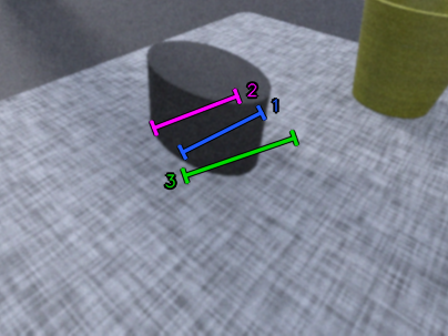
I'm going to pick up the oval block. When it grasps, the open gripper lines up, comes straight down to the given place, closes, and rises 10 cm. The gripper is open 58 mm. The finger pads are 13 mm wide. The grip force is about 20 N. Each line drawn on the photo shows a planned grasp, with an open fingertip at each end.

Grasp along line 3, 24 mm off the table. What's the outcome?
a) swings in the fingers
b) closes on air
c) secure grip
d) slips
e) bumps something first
b
